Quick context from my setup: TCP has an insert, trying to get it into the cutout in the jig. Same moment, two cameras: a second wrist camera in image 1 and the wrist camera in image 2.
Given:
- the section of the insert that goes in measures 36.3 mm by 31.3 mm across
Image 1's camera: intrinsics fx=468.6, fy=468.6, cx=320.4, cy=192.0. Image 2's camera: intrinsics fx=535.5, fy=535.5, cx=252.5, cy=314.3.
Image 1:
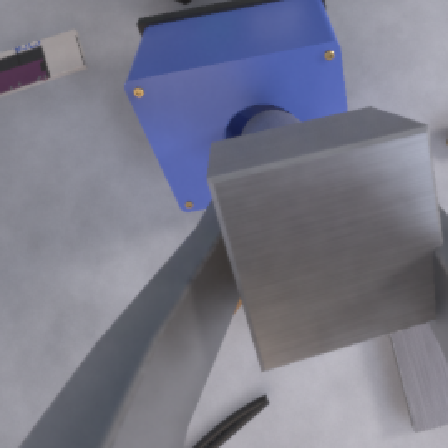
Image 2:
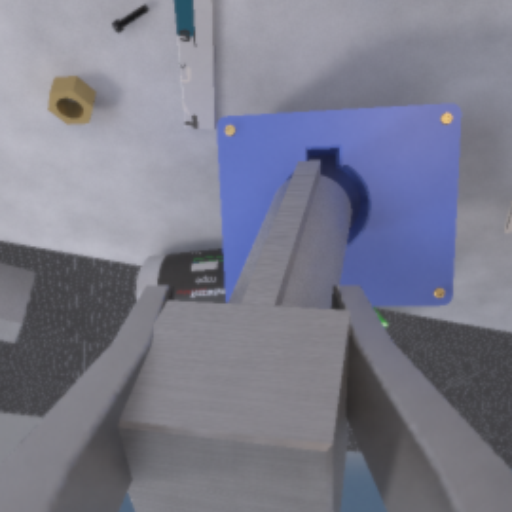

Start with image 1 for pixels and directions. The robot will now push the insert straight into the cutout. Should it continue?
No. Swing the insert's rear end 4° left and 24° to the far side, pivoting on its leading end. Shift the insert 4.9 mm left and 1.7 mm to the far side. Then push it straight in.
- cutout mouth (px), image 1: (263, 138)
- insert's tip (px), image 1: (274, 143)
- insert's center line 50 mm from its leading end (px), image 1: (288, 167)
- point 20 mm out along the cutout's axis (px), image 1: (265, 163)
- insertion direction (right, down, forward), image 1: [-0.14, -0.65, 0.75]
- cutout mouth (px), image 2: (323, 207)
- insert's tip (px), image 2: (311, 211)
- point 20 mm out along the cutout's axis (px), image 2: (324, 209)
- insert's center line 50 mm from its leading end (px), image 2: (290, 282)
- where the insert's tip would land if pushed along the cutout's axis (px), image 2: (311, 211)
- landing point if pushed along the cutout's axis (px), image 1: (273, 134)
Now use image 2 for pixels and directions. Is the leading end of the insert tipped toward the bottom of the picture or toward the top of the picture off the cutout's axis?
up
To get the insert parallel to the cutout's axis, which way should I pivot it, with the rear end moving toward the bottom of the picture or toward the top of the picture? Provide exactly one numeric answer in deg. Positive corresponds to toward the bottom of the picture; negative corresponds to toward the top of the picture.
-24
